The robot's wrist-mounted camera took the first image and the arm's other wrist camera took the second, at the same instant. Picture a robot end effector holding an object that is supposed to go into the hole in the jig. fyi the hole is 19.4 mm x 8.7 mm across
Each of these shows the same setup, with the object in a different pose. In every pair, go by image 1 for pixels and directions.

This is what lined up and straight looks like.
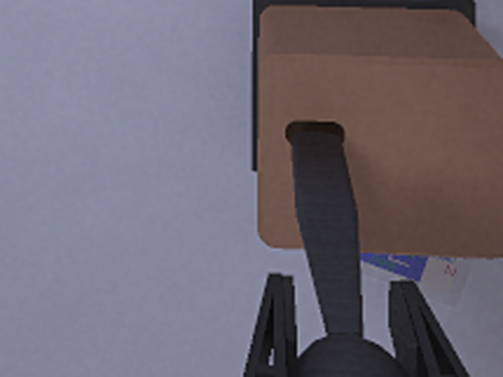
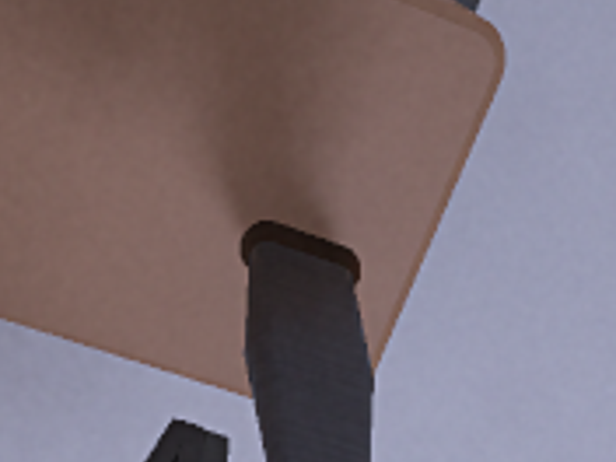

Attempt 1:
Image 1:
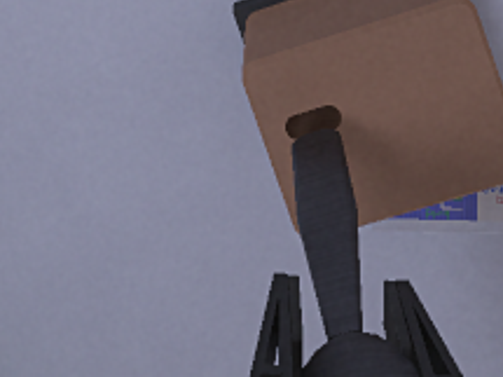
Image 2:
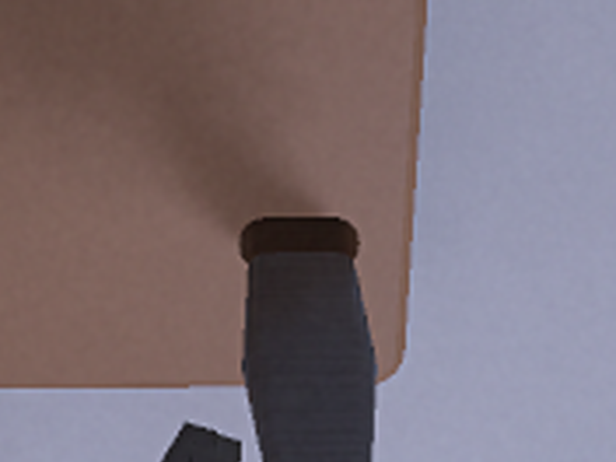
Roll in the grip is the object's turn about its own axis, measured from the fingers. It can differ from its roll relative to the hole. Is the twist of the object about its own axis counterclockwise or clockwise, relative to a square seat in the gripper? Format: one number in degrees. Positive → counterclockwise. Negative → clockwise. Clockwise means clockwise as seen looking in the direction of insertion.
20

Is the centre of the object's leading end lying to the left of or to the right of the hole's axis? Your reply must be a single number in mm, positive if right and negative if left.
0

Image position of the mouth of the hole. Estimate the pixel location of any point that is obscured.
[313, 122]

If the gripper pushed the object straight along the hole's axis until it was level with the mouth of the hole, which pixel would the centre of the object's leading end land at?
[313, 122]

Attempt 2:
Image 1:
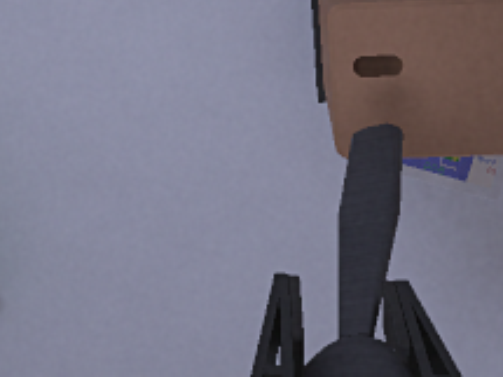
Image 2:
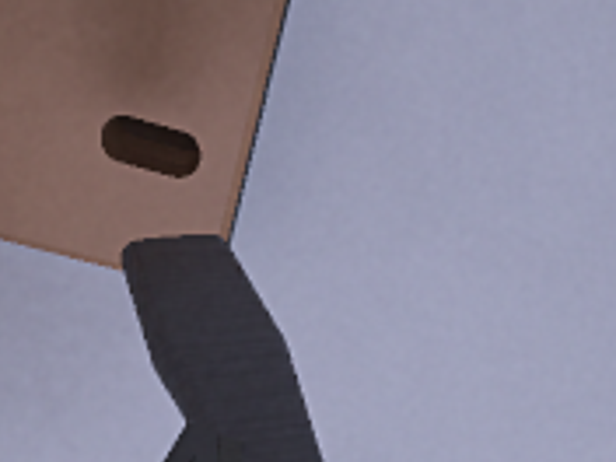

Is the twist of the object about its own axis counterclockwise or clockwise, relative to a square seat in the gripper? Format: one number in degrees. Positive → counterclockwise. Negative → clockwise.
20

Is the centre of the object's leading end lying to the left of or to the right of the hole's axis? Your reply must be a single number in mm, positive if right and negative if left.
-7

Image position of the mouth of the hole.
[377, 66]

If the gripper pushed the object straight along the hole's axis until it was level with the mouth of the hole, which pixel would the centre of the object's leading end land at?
[354, 55]

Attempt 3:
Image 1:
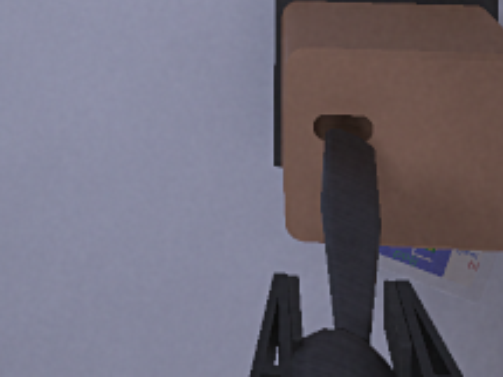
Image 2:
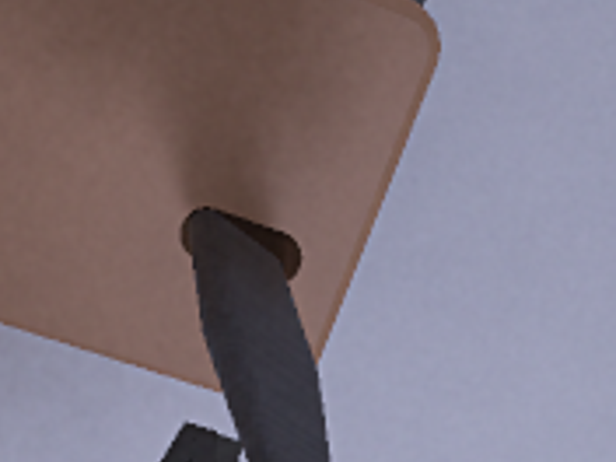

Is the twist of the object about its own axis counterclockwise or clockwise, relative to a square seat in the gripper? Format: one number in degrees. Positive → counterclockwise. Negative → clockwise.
-19

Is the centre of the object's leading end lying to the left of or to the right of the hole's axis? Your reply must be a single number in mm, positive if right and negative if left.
1

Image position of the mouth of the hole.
[343, 128]

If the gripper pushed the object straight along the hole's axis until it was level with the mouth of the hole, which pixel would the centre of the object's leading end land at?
[348, 132]

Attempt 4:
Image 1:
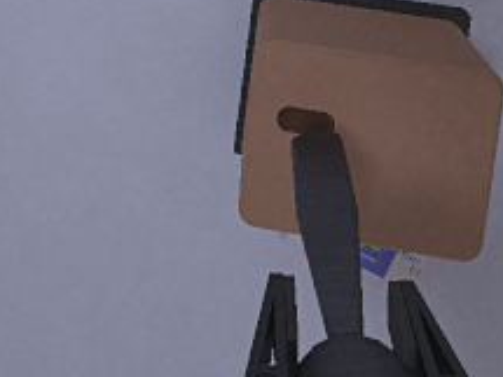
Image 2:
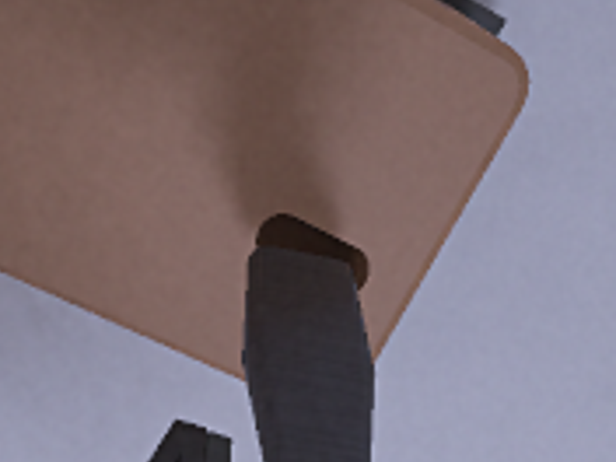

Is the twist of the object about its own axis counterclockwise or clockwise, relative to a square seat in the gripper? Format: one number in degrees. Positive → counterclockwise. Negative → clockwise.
8

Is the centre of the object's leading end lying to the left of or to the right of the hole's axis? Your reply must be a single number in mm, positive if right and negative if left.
3

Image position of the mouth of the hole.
[305, 121]

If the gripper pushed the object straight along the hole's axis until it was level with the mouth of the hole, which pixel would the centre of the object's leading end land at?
[313, 124]
